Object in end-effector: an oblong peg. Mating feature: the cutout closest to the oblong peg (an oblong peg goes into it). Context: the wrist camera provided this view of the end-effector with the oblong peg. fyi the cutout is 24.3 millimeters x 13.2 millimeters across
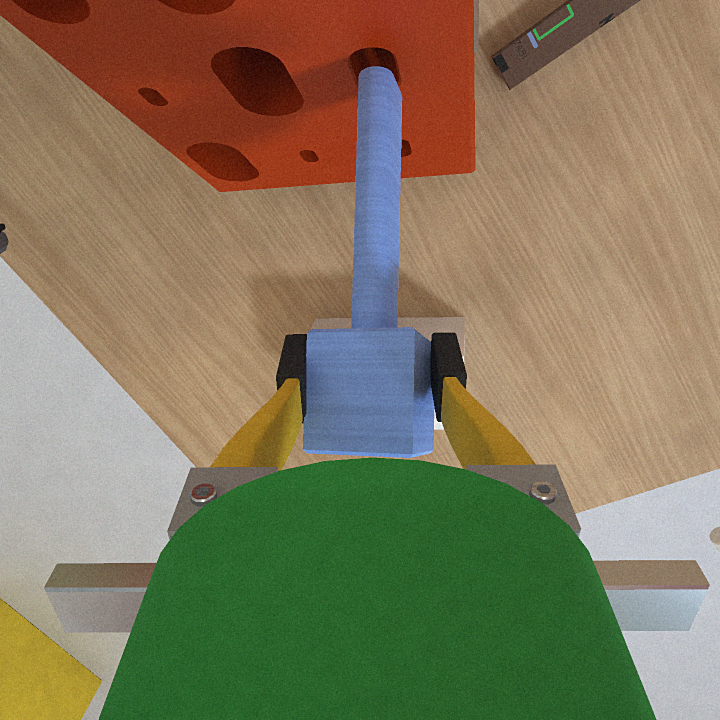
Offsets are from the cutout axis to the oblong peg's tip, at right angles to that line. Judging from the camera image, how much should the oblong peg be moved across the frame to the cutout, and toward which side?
2 mm toward the left
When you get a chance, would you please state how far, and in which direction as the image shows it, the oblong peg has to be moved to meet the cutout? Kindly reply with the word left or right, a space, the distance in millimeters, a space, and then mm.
left 2 mm
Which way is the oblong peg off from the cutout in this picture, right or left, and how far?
Right, 2 mm
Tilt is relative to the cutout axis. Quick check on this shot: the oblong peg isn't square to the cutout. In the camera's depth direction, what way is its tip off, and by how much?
Away from the camera, 2°
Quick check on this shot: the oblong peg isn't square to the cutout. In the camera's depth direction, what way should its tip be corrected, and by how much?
Toward the camera, 2°
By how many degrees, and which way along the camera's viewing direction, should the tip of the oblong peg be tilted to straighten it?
2° toward the camera
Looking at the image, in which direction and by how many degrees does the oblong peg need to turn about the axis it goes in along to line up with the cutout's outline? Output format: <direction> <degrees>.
clockwise 6
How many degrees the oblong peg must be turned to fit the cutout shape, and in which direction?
6° clockwise
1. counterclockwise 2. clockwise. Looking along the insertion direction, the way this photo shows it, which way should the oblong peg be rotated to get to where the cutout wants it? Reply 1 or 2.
2
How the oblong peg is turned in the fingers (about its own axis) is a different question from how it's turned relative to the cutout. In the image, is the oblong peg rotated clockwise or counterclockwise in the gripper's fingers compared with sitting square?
counterclockwise
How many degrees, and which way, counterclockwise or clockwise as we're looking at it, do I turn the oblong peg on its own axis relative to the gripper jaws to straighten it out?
16 degrees clockwise
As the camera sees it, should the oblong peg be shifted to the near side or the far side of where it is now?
the far side
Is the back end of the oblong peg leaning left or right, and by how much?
Left, 2°
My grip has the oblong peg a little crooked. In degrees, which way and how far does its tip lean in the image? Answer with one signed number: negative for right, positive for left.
-2°
